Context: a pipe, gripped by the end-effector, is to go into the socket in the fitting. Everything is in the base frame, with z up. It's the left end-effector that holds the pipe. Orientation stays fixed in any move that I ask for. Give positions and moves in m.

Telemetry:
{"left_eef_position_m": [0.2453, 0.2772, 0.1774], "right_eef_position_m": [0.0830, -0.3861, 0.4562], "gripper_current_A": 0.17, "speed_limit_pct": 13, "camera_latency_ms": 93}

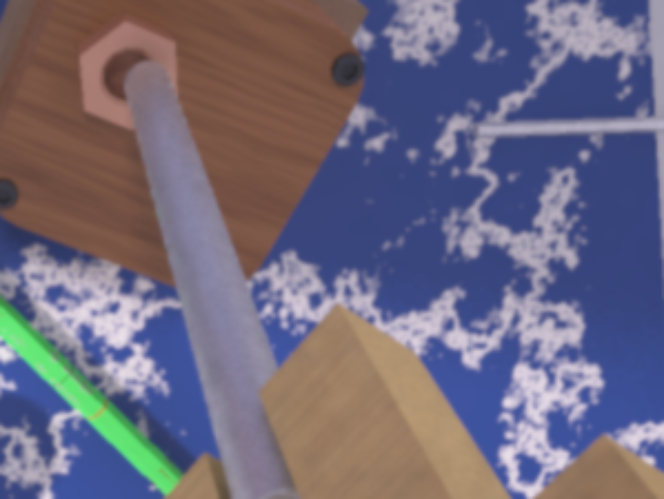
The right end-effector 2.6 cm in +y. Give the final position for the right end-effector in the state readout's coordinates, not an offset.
[0.0830, -0.3601, 0.4562]
